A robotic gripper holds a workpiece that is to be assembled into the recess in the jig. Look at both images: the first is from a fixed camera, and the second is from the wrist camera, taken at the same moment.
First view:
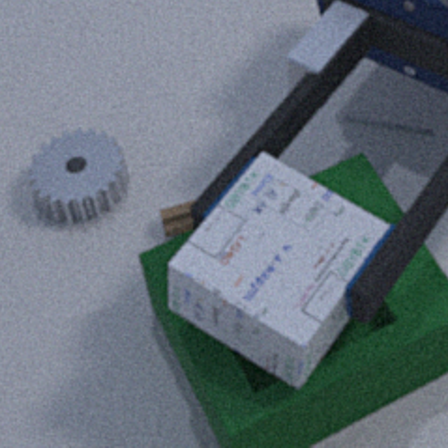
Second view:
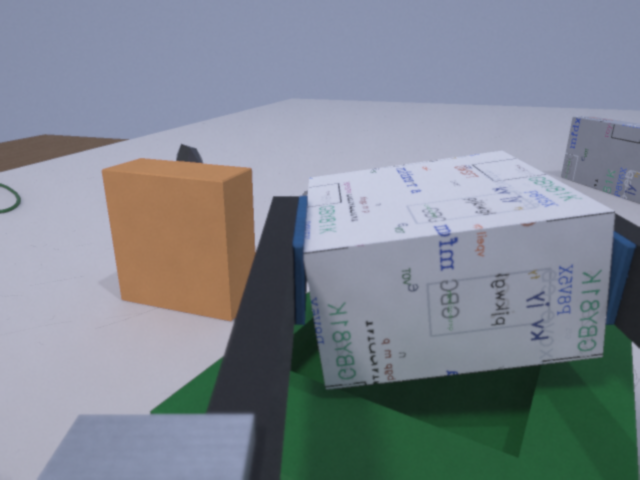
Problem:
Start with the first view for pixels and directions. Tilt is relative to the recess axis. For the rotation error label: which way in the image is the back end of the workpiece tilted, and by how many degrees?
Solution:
Right, 7°
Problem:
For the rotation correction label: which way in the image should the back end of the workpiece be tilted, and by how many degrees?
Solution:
Left, 7°
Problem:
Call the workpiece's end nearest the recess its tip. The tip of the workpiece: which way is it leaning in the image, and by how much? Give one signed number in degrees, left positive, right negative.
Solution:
7°
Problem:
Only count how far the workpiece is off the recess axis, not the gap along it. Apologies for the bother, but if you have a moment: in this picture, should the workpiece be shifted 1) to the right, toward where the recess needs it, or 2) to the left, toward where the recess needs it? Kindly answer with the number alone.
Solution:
1
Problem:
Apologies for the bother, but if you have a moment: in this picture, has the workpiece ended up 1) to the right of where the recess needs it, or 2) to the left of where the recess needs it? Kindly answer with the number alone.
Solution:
2
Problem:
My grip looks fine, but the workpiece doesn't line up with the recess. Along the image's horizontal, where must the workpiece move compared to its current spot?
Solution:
To the right of it.
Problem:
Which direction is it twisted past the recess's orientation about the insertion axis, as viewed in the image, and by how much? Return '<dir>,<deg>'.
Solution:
counterclockwise,30
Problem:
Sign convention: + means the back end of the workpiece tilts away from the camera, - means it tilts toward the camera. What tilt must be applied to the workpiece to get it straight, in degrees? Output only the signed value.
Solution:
+6
